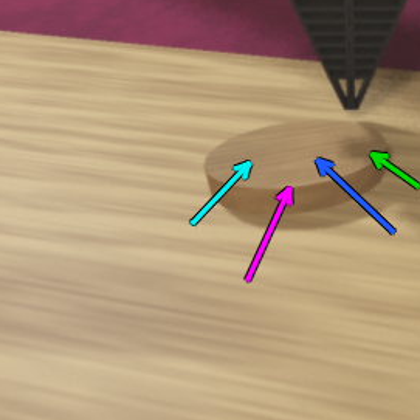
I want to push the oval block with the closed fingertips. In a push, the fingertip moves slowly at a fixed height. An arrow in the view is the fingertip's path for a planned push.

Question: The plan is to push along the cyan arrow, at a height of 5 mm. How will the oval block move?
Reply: It slides, and turns clockwise by about 25° (seen from above).
